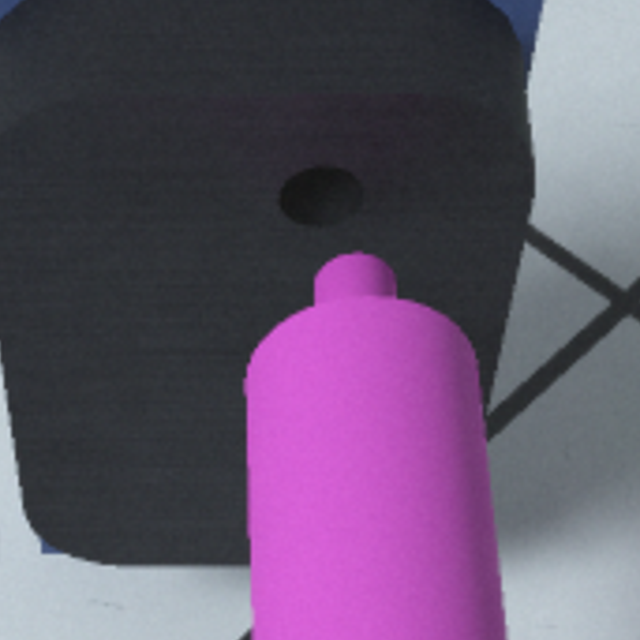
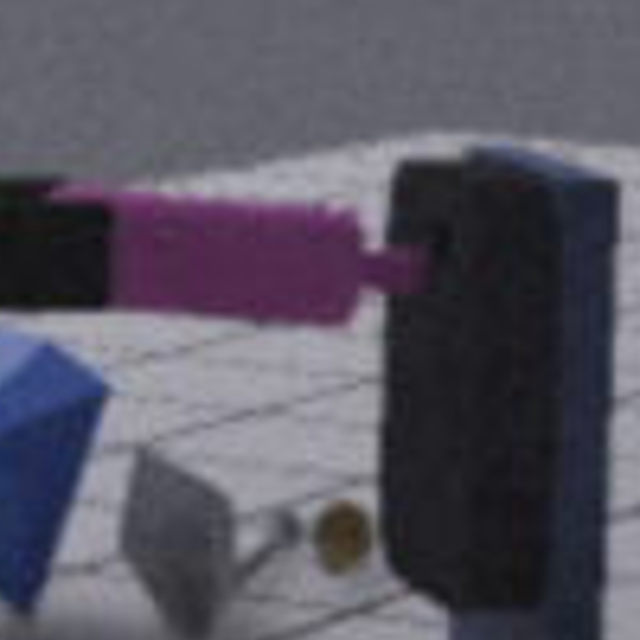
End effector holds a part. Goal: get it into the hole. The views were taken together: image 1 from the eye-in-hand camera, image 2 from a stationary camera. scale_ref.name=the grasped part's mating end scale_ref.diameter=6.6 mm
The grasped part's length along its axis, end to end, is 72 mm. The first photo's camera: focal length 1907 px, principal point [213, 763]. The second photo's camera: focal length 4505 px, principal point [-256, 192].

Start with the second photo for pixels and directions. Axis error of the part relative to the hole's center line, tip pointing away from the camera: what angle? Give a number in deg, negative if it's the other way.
0

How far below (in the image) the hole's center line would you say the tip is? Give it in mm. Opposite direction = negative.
4.6

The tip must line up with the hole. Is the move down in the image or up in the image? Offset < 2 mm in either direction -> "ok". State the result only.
up

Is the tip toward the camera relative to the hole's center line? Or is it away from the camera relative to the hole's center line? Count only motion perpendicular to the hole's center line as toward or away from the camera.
toward

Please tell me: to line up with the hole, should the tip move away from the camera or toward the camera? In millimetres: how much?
away, 2.1 mm

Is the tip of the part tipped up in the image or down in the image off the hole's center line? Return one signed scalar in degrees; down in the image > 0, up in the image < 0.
5

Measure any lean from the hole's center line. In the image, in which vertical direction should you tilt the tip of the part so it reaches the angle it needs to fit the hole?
Up
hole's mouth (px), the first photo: [321, 197]
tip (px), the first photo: [354, 282]
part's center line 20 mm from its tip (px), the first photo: [367, 474]
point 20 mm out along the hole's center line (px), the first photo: [332, 401]
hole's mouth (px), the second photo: [441, 242]
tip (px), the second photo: [414, 273]
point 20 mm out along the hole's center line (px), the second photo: [312, 243]
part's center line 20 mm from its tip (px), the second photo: [285, 263]
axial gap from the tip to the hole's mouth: 5.0 mm
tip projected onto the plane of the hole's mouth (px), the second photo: [446, 273]
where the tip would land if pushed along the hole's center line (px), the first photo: [351, 234]

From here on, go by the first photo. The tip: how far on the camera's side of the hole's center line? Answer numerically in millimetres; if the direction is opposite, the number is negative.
-4.6

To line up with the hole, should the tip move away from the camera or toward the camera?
toward
